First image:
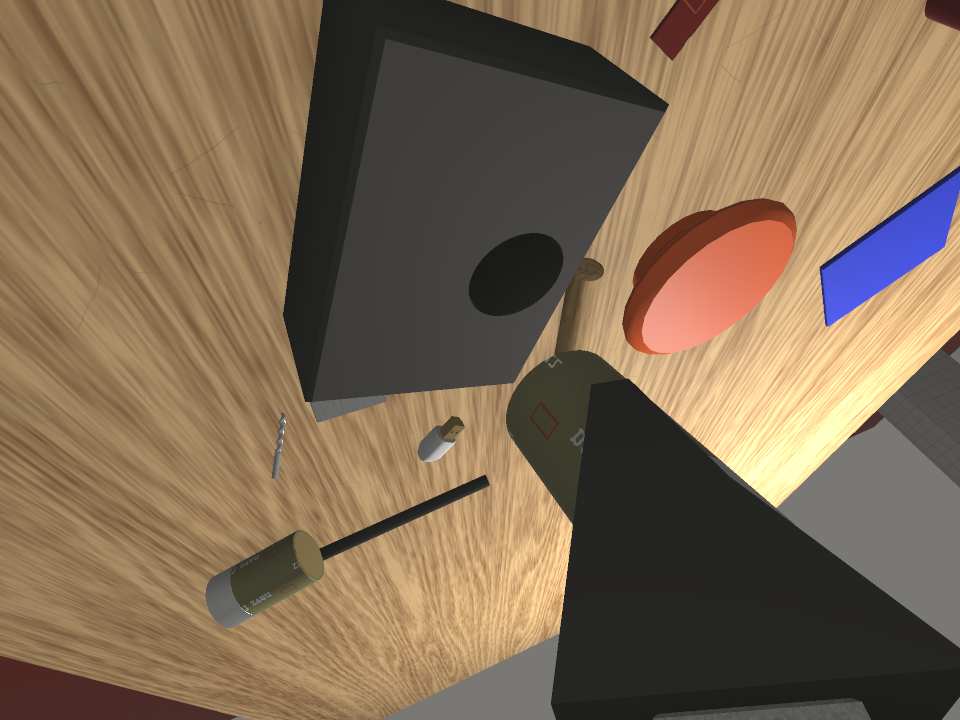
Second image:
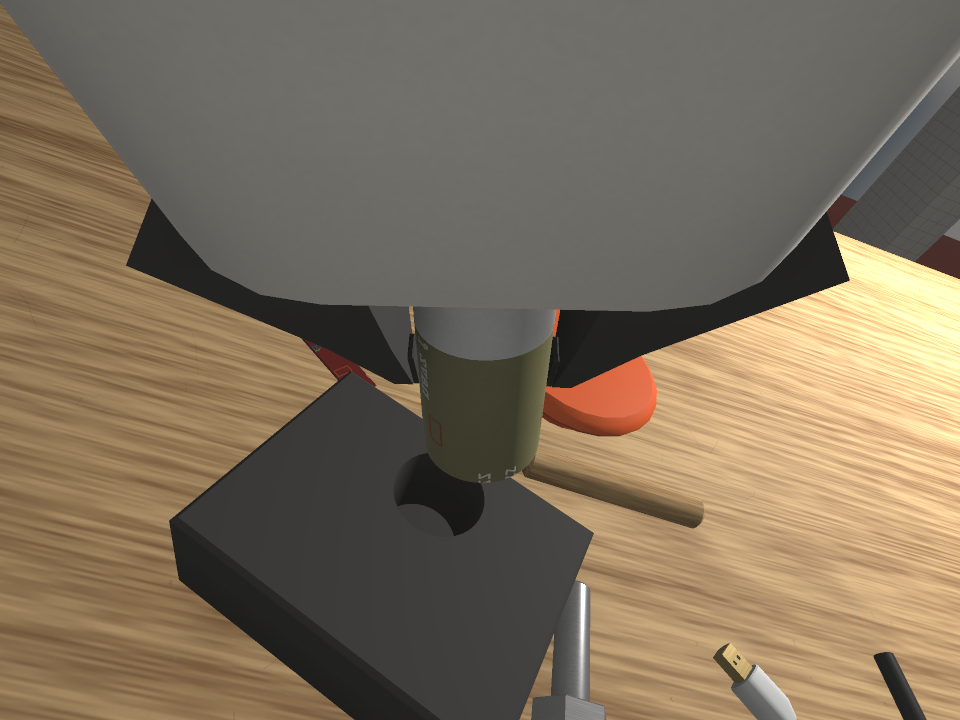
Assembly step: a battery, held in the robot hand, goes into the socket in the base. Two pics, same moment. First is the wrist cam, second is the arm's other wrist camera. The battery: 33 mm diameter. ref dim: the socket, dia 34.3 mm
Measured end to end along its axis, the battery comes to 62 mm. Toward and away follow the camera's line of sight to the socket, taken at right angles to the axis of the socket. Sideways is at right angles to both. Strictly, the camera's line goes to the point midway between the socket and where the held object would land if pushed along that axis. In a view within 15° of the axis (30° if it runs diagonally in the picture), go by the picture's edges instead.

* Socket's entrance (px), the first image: (516, 277)
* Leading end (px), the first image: (560, 402)
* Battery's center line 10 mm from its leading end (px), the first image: (579, 424)
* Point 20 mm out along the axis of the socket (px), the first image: (544, 317)
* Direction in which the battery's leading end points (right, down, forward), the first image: [-0.38, -0.49, 0.79]
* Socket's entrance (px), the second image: (439, 492)
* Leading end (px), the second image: (481, 436)
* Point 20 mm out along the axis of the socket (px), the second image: (455, 462)
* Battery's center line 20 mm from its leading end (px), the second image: (482, 386)
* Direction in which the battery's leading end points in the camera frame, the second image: [-0.01, 0.75, 0.66]
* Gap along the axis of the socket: 48.8 mm
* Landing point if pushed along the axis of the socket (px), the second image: (438, 517)
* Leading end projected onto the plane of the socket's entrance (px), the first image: (488, 288)
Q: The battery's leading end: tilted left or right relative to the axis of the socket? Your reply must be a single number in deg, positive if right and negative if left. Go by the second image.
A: +17.2
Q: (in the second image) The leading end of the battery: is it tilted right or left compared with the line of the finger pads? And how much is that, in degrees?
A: 0.0°
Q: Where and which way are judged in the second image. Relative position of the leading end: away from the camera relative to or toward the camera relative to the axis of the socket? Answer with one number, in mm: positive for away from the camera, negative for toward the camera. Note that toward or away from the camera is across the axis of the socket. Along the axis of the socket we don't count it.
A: -9.4
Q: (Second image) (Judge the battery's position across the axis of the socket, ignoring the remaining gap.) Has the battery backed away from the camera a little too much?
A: No
